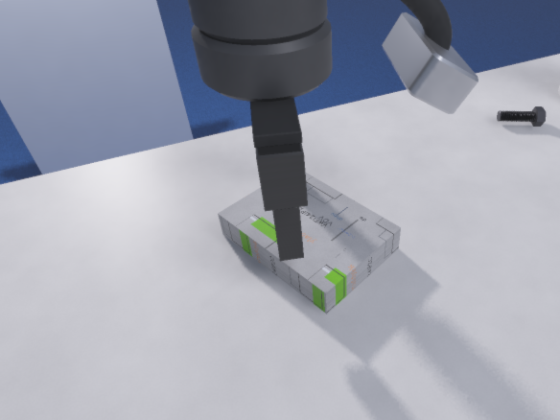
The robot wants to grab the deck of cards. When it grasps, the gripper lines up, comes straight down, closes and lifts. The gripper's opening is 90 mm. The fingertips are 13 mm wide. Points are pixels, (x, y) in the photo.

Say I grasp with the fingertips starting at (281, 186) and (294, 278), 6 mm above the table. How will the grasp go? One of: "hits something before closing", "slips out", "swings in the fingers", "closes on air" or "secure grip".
hits something before closing
